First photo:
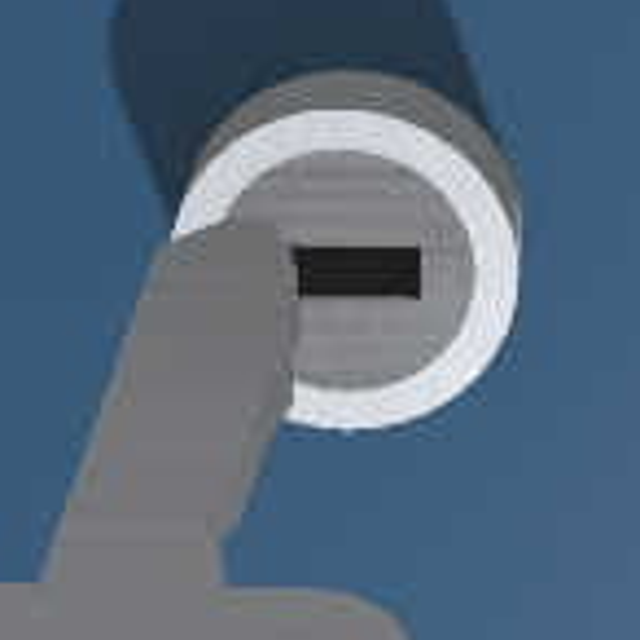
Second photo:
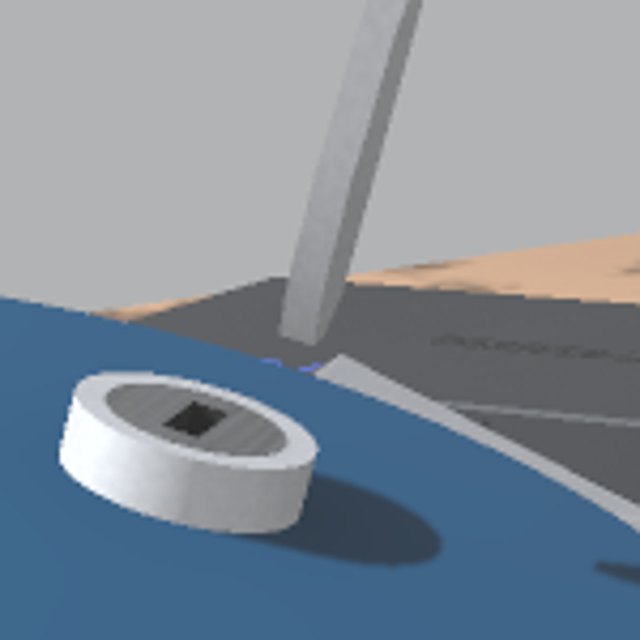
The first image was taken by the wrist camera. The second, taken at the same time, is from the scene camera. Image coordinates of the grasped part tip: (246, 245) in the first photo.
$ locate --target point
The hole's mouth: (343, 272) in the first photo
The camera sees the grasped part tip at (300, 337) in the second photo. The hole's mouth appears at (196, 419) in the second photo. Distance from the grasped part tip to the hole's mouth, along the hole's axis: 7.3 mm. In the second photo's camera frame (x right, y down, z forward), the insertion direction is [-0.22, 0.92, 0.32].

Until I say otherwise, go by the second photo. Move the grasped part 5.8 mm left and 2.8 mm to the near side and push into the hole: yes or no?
Yes. It's already straight, so go ahead.
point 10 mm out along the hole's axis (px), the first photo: (323, 365)
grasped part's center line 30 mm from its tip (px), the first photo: (149, 582)
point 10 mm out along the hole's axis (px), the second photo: (229, 292)
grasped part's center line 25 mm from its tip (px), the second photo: (389, 11)
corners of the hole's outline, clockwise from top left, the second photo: (160, 425), (194, 401), (230, 413), (198, 438)
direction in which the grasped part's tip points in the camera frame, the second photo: [-0.22, 0.92, 0.32]
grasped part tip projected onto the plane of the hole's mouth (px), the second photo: (275, 428)
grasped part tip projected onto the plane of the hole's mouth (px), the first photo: (265, 181)
